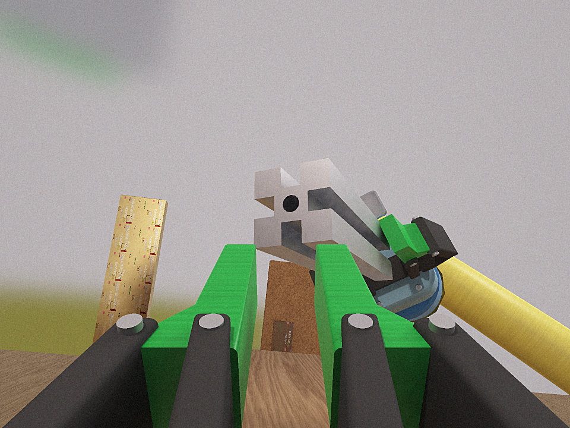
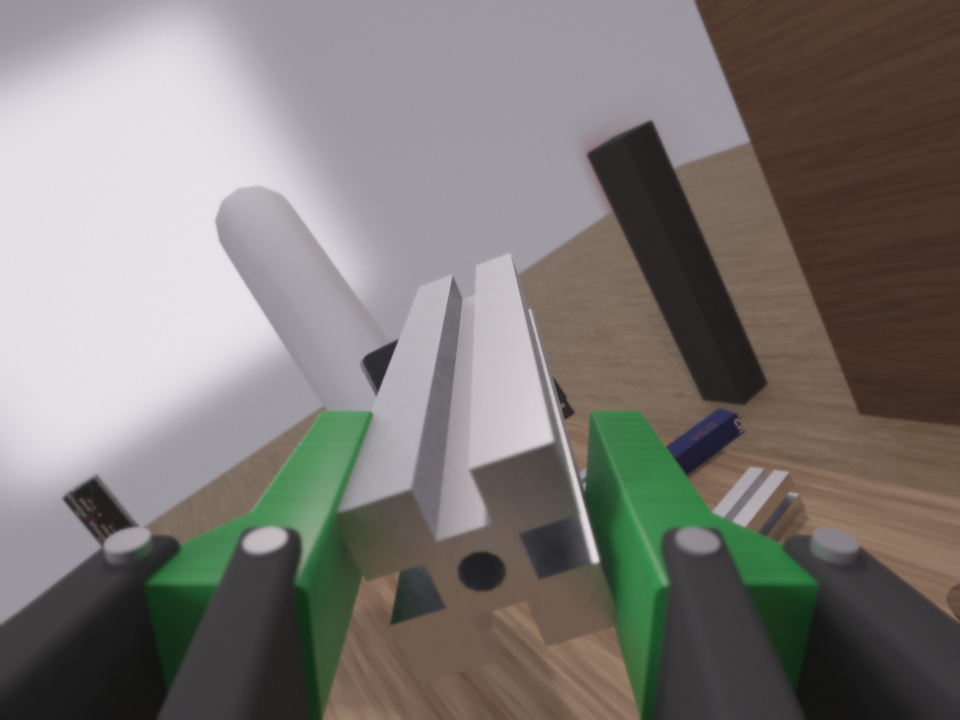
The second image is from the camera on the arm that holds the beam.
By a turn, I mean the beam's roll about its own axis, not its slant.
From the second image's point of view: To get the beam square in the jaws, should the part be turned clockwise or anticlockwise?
Clockwise
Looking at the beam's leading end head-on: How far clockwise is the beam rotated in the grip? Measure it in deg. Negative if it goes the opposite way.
21
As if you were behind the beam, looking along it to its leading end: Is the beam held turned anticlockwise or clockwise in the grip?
Anticlockwise
